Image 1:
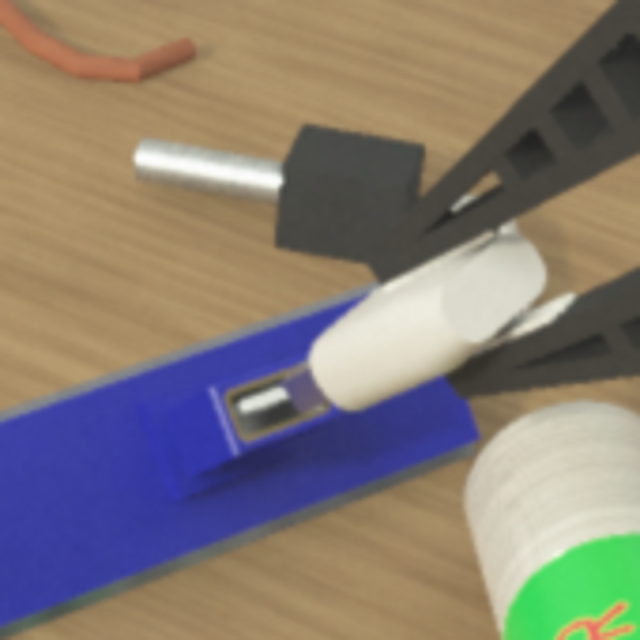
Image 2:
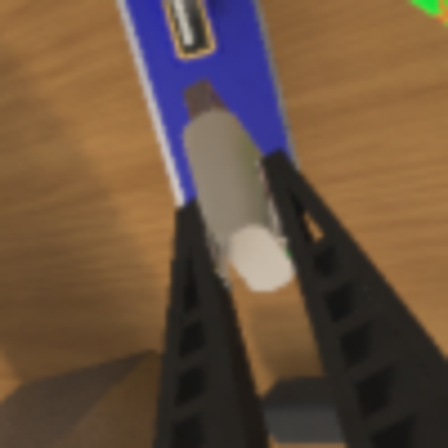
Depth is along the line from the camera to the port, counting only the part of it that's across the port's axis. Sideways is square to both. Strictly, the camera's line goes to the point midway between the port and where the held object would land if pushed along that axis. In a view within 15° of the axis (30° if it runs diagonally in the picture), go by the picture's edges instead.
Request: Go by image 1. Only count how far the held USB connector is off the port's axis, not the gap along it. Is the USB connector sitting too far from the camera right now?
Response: No
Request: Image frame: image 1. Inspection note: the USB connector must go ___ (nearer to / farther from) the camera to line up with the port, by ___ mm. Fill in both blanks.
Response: Farther from, 6 mm
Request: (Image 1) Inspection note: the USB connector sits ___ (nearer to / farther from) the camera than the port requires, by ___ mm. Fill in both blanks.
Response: Nearer to, 6 mm
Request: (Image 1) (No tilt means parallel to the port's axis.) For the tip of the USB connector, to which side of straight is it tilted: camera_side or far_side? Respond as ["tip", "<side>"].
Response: ["tip", "far_side"]
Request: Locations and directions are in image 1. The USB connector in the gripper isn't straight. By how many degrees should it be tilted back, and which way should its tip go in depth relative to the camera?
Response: 6°, tip toward the camera
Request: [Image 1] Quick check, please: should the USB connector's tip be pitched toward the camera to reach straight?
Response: Yes
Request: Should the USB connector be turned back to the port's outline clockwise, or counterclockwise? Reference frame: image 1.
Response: clockwise
